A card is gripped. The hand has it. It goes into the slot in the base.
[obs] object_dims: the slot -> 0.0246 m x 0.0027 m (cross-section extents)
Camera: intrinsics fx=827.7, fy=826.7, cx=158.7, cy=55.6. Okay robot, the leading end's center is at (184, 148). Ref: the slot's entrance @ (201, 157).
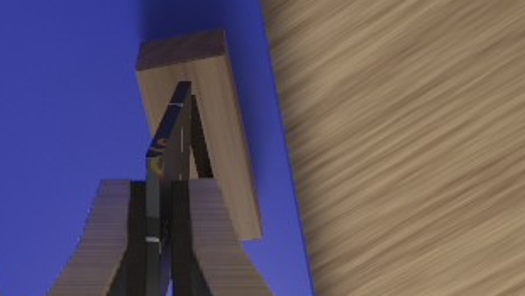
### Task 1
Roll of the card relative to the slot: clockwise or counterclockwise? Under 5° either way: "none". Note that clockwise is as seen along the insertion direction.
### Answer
Clockwise
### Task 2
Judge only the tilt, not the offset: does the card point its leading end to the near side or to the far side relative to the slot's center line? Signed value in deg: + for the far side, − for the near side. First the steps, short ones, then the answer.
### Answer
Leading end at (184, 148)
30 mm back along its center line: (155, 232)
If it were straight, that would be at (179, 250)
The difference has a component of 15.8 px to the near side
At about 6.29 px/mm, that's 15.8 / 6.29 = 2.5 mm
Its tail end leans asin(2.5 / 30) = 5° that way, so its leading end points to the far side
Final answer: 5
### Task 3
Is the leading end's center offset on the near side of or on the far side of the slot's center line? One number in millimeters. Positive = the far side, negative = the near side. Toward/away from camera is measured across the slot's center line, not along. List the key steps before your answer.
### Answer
Leading end at (184, 148), slot at (201, 157)
Gap along the axis ≈ 7.4 mm
Pushed straight in, it lands at (185, 128)
Its miss has a component of 27.8 px to the near side
Scale that way ≈ 5.0 px/mm
Offset = 27.8 / 5.0 = 5.6 mm
Final answer: -5.6
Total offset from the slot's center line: 6.3 mm
